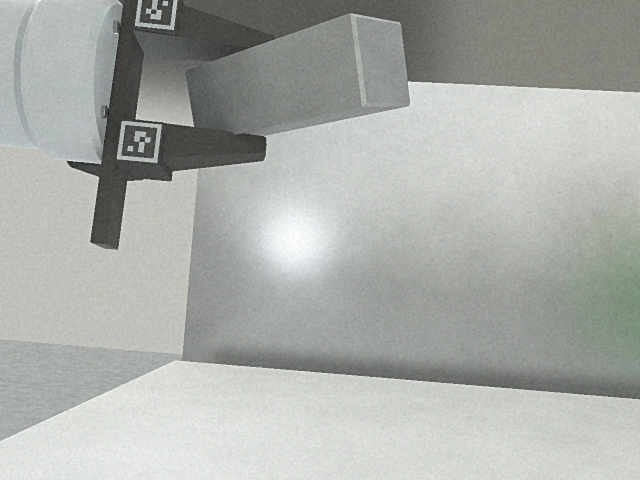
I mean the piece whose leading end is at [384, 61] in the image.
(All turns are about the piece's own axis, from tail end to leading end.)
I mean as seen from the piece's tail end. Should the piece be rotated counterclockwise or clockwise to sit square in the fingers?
counterclockwise
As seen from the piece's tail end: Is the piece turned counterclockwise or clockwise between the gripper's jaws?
clockwise
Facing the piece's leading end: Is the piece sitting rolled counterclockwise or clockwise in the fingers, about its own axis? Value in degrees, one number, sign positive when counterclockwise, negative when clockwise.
19
